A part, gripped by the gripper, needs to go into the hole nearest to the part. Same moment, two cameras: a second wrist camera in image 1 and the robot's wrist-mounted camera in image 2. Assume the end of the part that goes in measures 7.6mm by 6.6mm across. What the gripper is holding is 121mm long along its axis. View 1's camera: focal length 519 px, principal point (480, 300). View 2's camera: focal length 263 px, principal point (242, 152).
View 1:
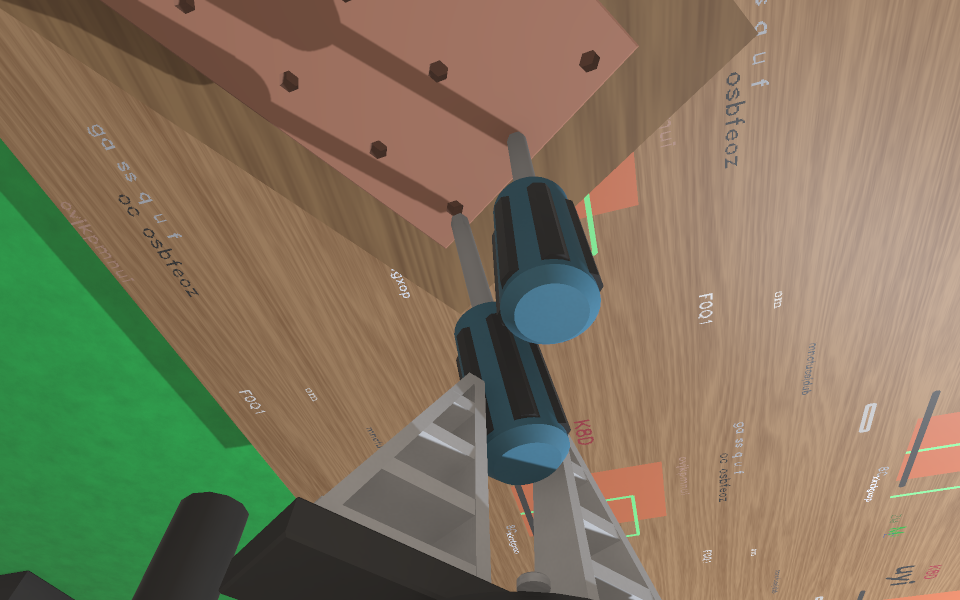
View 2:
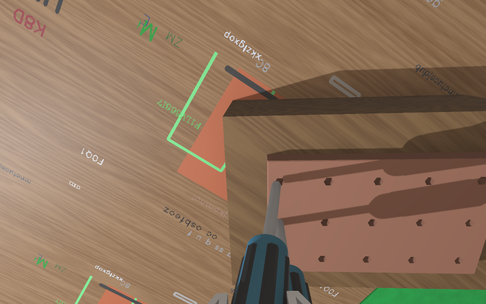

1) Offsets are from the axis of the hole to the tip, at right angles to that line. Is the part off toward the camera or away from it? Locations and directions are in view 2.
toward

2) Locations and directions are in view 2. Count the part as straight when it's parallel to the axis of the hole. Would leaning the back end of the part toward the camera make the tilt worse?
No

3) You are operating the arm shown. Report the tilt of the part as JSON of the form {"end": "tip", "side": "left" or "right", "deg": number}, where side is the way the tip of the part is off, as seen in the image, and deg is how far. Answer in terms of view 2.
{"end": "tip", "side": "right", "deg": 8}

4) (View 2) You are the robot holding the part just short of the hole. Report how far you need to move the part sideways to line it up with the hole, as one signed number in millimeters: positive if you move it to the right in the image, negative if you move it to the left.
+2.9 mm

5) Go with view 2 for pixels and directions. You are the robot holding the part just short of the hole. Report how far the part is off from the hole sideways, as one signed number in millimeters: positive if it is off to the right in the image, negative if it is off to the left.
-2.9 mm

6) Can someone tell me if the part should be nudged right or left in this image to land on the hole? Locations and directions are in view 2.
It should be nudged right.
